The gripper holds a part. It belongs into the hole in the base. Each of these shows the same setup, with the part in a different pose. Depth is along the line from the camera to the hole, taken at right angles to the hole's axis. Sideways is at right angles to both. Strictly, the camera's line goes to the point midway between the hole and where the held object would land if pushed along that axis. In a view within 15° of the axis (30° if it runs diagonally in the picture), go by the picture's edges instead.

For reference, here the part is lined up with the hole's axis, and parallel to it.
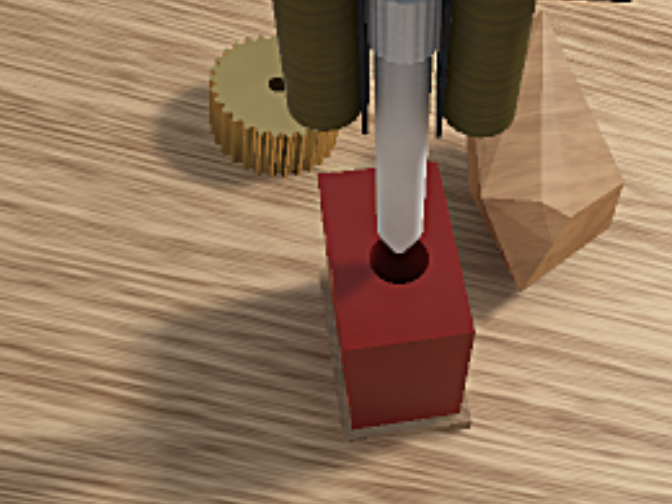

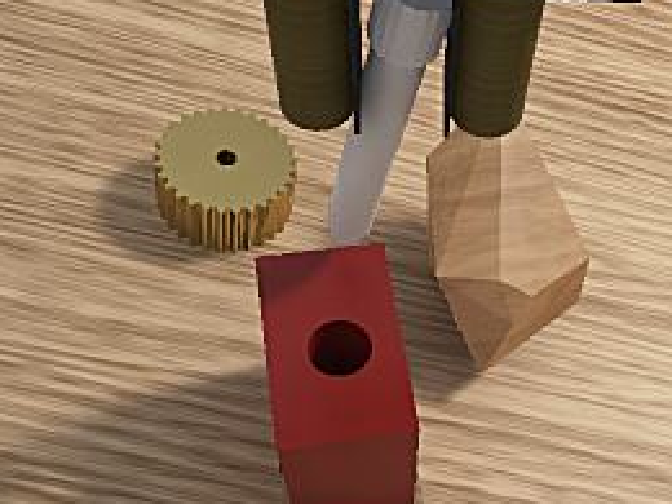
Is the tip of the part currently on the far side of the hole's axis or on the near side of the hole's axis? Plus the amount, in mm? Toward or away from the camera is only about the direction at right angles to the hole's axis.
far side, 24 mm
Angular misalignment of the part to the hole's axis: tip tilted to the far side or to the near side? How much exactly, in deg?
far side, 5°
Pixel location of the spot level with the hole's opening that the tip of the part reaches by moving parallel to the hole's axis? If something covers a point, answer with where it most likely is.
x=343, y=250
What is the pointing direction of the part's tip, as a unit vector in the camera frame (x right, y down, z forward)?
[-0.27, 0.40, 0.87]

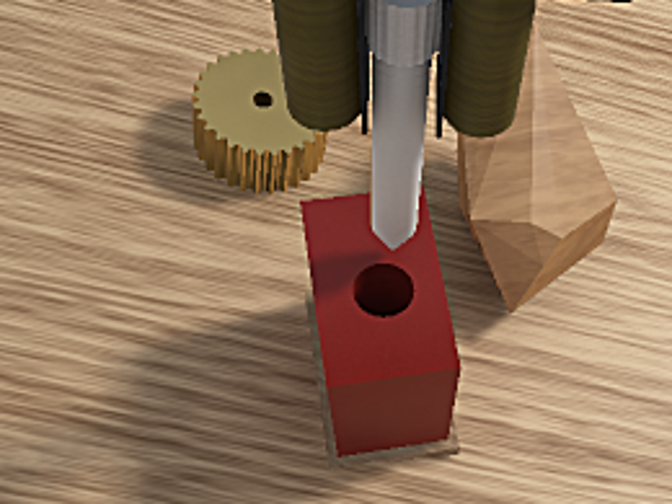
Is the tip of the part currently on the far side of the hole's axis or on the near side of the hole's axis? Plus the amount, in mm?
far side, 10 mm
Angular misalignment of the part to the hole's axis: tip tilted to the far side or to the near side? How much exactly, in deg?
0°
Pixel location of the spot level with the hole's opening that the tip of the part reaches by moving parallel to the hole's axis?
x=392, y=250
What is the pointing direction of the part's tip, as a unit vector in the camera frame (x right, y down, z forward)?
[-0.10, 0.41, 0.91]

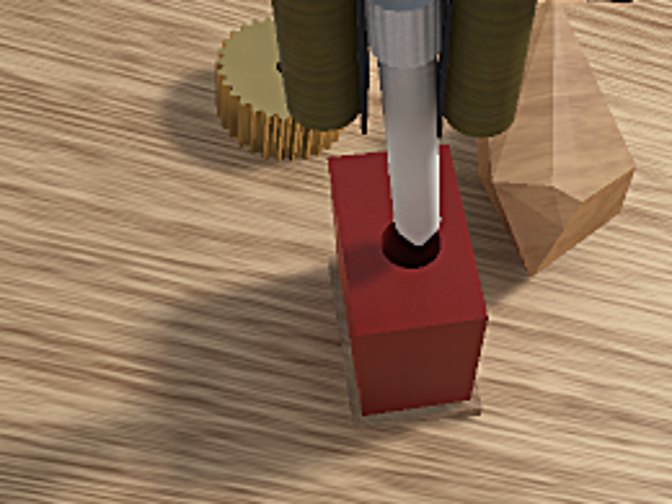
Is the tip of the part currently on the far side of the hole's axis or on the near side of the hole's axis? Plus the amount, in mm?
0 mm
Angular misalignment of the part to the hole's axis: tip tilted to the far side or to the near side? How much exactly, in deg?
far side, 2°
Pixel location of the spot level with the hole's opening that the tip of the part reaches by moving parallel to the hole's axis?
x=418, y=241
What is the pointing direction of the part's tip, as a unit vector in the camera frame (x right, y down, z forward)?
[-0.02, 0.39, 0.92]

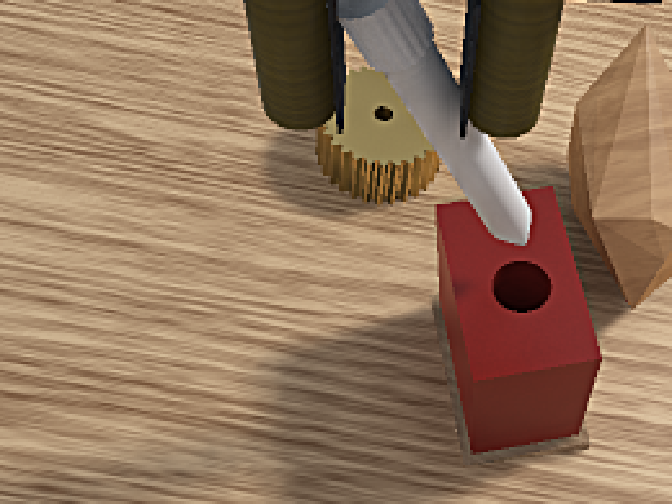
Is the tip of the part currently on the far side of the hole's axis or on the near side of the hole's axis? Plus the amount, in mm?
far side, 5 mm
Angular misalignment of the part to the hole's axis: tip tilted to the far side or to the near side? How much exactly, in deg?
far side, 3°
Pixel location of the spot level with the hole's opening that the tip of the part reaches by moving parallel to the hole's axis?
x=520, y=264
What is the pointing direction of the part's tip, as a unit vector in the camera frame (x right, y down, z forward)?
[0.36, 0.39, 0.85]

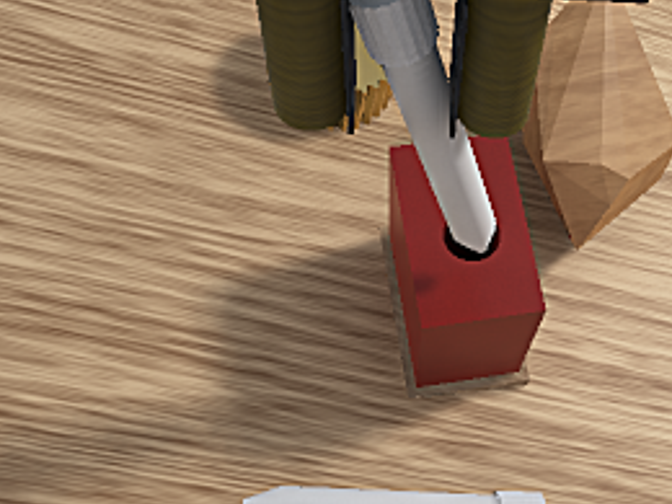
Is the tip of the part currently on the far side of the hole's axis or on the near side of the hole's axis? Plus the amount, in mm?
near side, 7 mm
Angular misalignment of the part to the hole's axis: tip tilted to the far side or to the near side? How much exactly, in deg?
near side, 4°
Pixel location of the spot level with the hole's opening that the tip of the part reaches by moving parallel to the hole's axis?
x=477, y=263
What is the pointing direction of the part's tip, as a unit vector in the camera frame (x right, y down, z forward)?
[0.21, 0.42, 0.88]

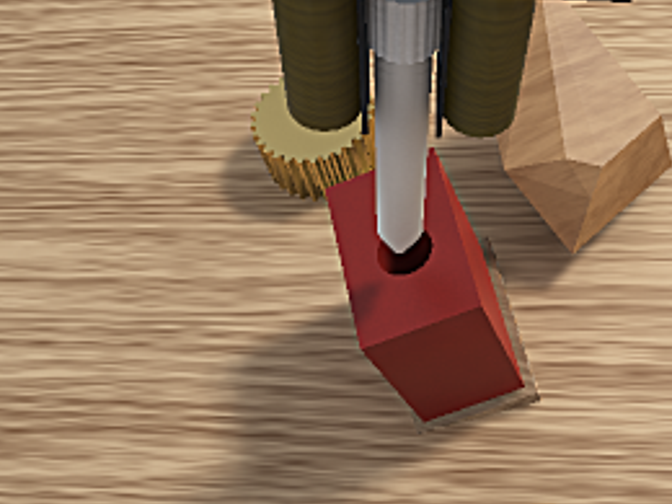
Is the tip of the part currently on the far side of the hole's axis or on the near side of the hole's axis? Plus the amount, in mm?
near side, 4 mm
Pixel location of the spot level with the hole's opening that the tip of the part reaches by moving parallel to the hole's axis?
x=409, y=264
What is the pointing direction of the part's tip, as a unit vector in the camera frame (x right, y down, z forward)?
[-0.08, 0.43, 0.90]
